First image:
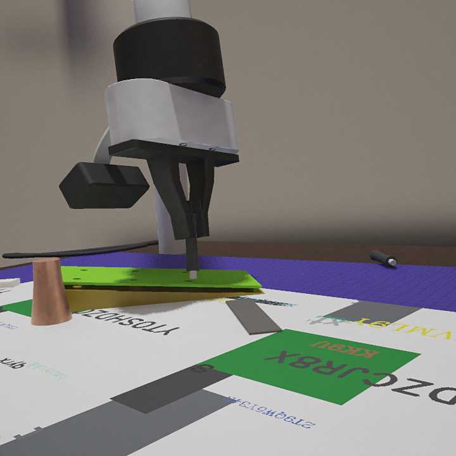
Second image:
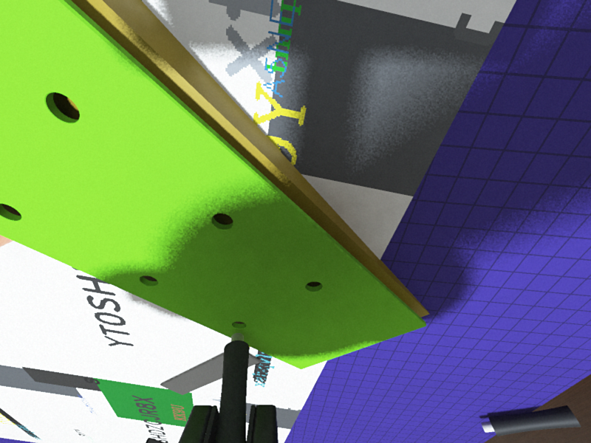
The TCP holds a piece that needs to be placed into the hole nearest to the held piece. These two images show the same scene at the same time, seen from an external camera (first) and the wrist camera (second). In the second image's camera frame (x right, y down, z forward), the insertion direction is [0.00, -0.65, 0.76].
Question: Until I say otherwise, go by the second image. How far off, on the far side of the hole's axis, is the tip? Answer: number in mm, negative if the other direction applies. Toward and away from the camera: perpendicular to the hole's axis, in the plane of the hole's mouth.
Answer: 5
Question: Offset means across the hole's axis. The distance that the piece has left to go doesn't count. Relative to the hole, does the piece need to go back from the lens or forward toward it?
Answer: Forward toward the lens, 5 mm.
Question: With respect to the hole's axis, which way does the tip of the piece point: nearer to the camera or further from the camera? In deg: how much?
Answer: Further, 14°
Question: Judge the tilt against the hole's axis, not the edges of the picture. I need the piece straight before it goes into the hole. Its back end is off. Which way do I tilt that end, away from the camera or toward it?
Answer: Away from the camera.
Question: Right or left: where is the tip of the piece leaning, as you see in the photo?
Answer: left
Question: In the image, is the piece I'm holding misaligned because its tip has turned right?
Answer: No
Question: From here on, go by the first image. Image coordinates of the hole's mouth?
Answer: (188, 280)
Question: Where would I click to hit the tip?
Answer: (193, 278)
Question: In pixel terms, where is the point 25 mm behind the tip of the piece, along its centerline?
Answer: (191, 242)
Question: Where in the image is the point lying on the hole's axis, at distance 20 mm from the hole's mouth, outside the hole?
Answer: (189, 252)
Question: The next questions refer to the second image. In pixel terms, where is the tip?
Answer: (237, 336)
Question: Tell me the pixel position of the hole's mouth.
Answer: (239, 325)
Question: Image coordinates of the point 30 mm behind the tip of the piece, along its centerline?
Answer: (231, 424)
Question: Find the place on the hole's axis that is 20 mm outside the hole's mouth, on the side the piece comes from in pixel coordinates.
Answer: (229, 383)
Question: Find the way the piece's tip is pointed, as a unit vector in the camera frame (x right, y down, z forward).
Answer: [-0.14, -0.46, 0.88]
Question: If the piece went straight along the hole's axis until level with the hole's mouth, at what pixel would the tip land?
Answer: (238, 331)
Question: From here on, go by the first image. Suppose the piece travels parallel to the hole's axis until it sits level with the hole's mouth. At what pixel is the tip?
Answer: (193, 282)
